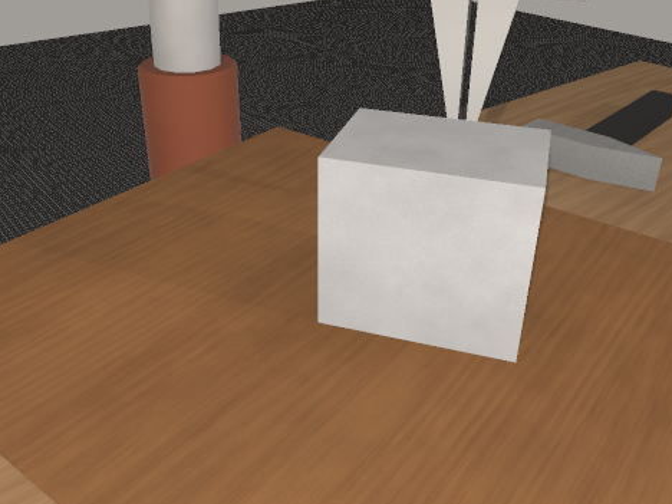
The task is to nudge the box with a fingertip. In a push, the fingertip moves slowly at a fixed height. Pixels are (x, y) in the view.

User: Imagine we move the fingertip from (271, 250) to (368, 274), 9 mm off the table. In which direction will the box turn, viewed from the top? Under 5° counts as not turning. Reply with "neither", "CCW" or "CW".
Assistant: neither
